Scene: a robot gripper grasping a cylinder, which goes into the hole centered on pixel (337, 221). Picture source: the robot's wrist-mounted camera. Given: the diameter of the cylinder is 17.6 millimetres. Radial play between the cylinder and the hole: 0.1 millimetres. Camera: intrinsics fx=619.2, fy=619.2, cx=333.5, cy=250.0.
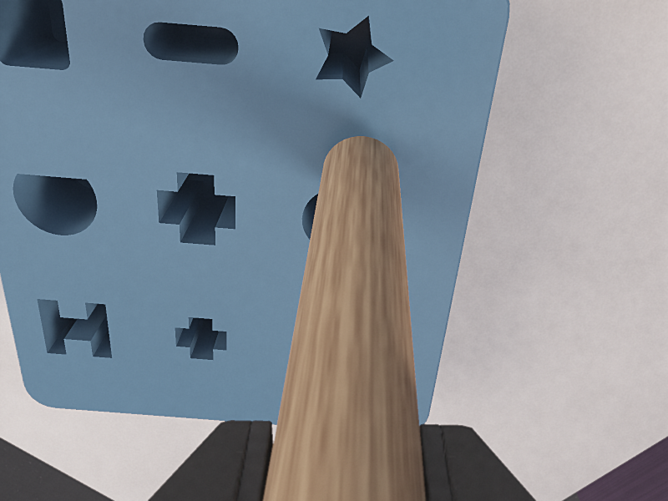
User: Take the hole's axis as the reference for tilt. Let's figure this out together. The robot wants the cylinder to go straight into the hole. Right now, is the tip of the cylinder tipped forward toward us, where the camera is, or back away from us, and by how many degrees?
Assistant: Forward toward us, 2 degrees.
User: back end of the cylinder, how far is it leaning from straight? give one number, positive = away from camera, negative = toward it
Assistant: +2°
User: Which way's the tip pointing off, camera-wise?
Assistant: Toward the camera.
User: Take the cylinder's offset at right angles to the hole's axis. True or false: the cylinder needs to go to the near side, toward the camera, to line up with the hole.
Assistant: False
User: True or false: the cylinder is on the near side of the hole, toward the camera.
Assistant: True
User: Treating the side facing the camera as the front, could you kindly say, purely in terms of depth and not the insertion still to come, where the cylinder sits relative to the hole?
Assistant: In front of it
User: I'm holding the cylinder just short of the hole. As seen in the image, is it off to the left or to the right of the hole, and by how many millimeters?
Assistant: To the right, 6 mm
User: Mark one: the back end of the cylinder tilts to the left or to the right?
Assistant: left
